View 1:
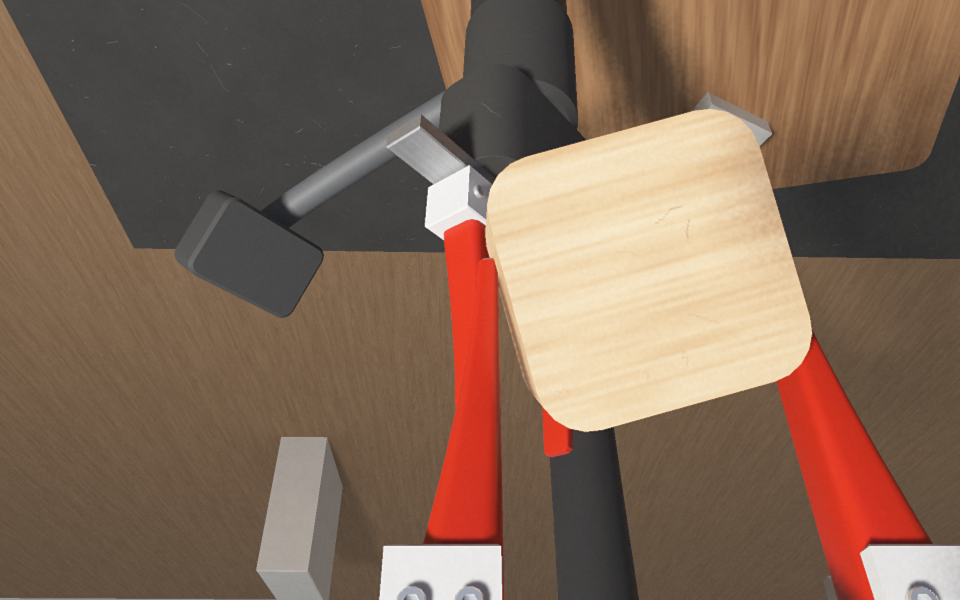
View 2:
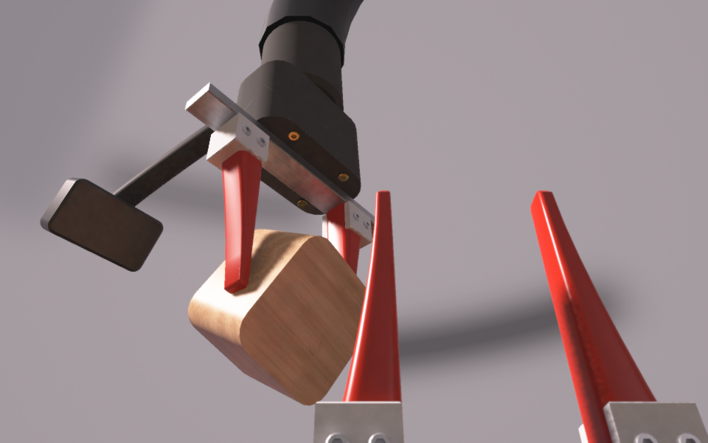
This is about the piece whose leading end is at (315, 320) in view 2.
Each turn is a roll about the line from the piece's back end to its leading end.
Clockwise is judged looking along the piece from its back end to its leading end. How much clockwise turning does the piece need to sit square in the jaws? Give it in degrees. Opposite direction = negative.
15
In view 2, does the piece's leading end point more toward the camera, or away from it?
toward
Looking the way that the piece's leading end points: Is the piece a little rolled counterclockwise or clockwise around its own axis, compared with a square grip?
counterclockwise
